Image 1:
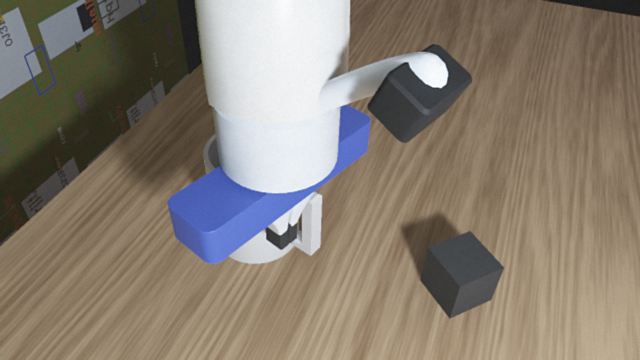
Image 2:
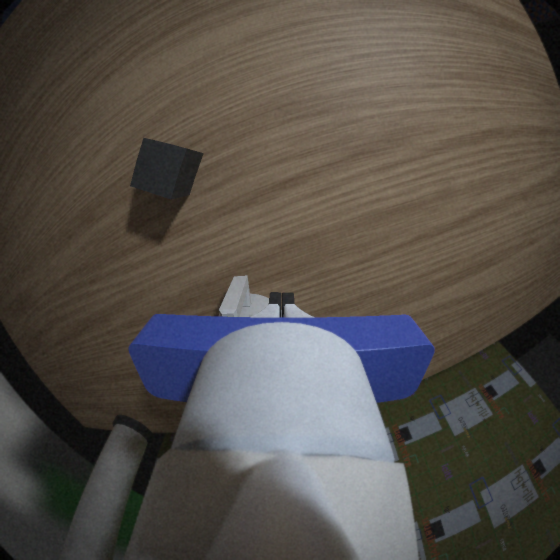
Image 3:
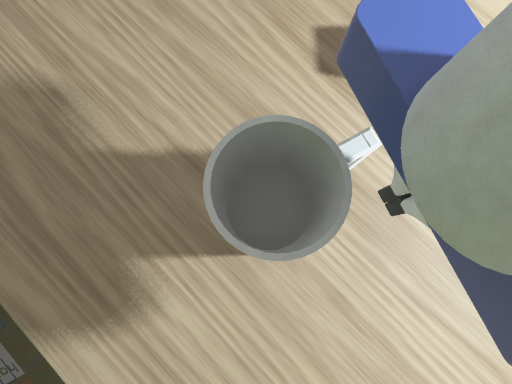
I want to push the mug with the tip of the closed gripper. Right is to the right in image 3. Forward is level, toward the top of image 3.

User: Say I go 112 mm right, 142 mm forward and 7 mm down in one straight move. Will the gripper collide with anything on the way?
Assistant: No
